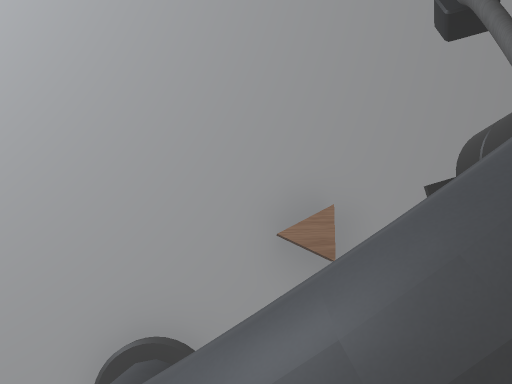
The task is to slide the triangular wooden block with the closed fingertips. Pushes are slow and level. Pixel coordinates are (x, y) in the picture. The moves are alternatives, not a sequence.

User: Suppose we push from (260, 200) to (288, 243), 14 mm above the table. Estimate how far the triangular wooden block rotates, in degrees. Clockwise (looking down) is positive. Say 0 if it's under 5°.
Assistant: -33

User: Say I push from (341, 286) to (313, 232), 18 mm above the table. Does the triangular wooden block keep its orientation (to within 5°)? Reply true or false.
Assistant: false

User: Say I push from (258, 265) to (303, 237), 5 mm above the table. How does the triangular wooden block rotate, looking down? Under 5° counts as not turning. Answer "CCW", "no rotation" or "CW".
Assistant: CW

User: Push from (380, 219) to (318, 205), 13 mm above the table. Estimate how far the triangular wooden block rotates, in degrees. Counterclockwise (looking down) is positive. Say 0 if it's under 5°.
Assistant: 40

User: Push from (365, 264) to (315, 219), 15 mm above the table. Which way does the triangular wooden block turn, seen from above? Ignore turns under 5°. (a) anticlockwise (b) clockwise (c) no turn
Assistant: a

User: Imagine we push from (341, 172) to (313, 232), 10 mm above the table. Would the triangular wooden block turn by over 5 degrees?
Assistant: Yes.

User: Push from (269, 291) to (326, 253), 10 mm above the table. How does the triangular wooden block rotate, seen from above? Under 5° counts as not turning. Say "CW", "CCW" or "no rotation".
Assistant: CCW

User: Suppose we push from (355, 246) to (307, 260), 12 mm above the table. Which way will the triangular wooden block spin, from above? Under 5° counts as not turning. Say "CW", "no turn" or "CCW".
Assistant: CW

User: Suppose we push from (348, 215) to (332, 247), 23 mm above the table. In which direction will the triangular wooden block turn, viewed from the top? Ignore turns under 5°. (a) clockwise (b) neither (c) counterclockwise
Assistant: a

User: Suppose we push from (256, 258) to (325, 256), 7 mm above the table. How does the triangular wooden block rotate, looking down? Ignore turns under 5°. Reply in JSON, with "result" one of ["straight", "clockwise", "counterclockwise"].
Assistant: {"result": "counterclockwise"}
